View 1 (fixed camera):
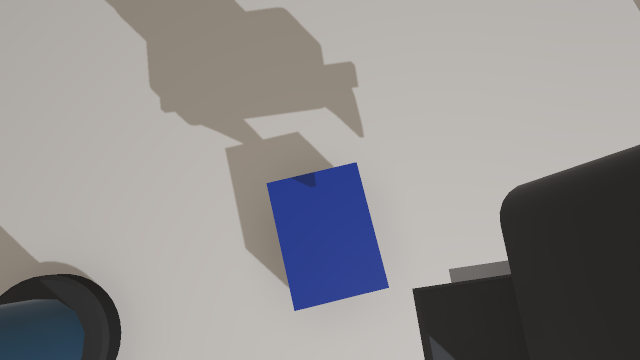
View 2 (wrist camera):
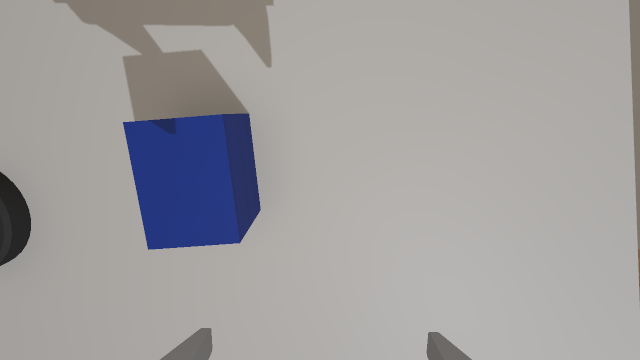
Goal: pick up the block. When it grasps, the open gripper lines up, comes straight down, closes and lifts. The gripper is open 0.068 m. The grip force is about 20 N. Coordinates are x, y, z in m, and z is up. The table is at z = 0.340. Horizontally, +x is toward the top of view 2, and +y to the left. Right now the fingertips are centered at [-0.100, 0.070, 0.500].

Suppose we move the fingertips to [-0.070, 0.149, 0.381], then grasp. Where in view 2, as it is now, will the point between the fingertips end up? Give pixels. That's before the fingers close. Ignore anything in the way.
[199, 175]

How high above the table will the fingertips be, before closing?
0.041 m

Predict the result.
It's held firmly, and lifts cleanly.

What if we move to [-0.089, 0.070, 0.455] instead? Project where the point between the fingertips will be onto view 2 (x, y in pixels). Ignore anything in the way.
[320, 249]
